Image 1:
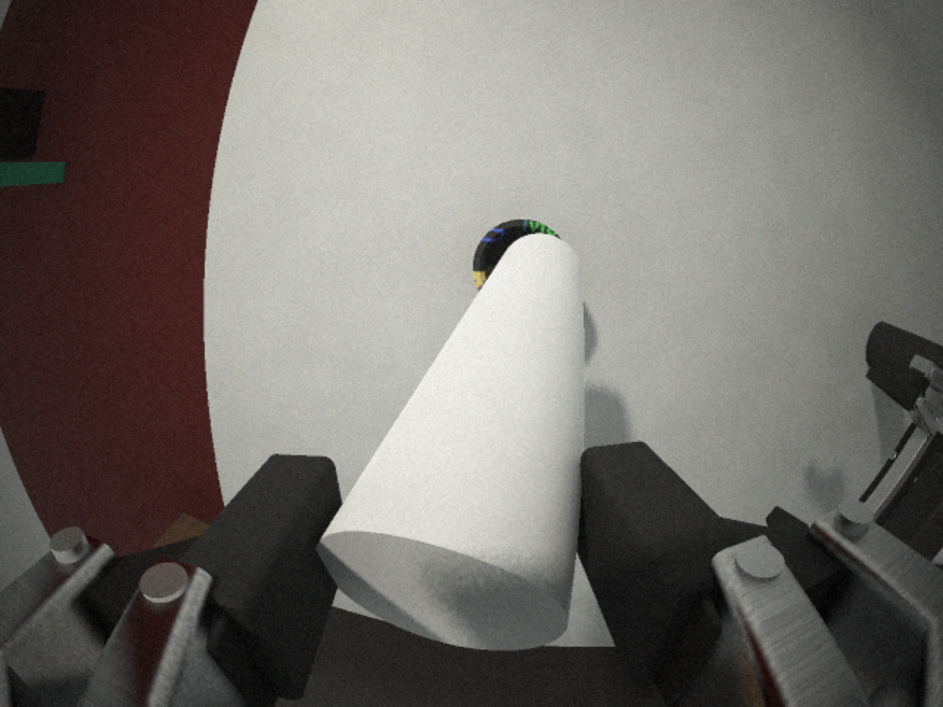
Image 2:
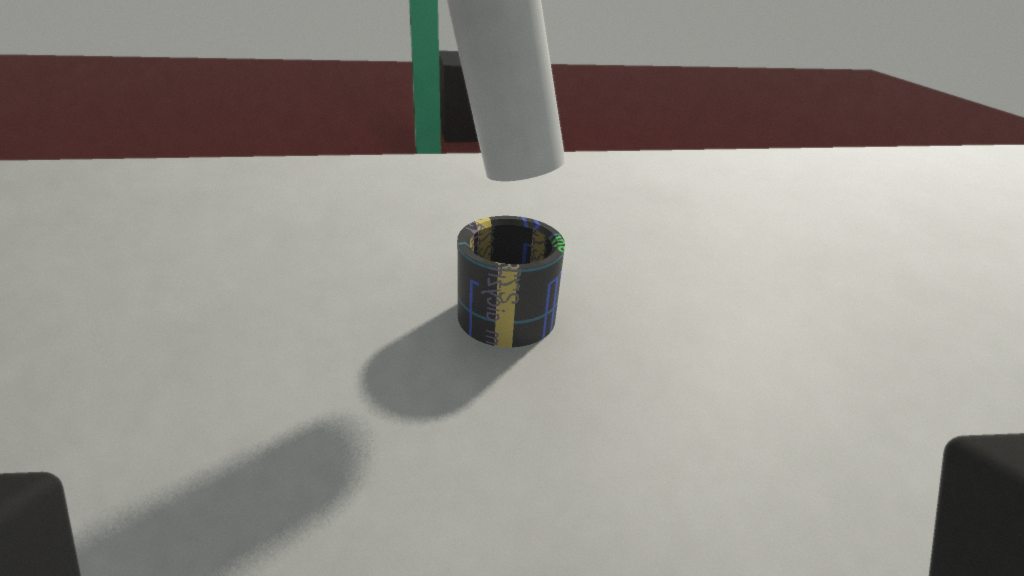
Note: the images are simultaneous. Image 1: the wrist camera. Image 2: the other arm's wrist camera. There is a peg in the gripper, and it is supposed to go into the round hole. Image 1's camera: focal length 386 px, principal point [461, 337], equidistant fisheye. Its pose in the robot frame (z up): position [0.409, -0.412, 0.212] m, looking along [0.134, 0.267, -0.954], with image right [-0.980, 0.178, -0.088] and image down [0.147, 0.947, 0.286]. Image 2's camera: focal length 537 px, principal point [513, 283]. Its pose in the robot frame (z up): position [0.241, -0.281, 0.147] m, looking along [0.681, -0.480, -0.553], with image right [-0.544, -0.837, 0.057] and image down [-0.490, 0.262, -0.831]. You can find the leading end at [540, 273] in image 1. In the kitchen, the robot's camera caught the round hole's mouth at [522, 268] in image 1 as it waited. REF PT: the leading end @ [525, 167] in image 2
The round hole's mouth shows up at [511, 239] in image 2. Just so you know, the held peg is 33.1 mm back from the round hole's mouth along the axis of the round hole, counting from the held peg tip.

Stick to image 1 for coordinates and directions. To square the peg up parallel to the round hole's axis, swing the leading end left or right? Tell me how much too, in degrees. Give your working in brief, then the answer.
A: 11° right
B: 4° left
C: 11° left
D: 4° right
Leading end at [540, 273]
50 mm back along its center line: [523, 335]
If it were straight, that would be at [563, 300]
The difference has a component of 37.6 px left
At about 4.09 px/mm, that's 37.6 / 4.09 = 9.2 mm
Its tail end leans asin(9.2 / 50) = 11° that way, so its leading end points right
=> C
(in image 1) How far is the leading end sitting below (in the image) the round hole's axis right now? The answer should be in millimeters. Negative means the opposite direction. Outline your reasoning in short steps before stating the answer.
Leading end at [540, 273], round hole at [522, 268]
Gap along the axis ≈ 33.1 mm
Pushed straight in, it lands at [532, 264]
Its miss has a component of 4.2 px up in the image
Scale that way ≈ 2.22 px/mm
Offset = 4.2 / 2.22 = 1.9 mm
=> -1.9
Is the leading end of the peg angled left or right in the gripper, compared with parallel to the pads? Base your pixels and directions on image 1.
Right
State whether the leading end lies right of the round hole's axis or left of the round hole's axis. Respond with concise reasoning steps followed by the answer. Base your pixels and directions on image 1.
Leading end at [540, 273], round hole at [522, 268]
Gap along the axis ≈ 33.1 mm
Pushed straight in, it lands at [532, 264]
Its miss has a component of 10.0 px right
Scale that way ≈ 2.22 px/mm
Offset = 10.0 / 2.22 = 4.5 mm
=> Right
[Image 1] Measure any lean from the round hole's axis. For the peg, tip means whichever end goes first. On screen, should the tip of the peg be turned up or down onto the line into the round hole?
down
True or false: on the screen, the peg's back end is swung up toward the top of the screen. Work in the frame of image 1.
False
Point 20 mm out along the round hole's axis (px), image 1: [525, 274]
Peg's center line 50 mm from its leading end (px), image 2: [497, 20]
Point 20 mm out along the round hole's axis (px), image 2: [514, 195]
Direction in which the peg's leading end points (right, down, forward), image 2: [0.19, 0.87, 0.46]
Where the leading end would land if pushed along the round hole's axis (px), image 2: [519, 244]
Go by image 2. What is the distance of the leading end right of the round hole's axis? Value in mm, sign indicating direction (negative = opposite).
3.6
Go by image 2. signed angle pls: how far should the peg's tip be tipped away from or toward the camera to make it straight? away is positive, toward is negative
+5°
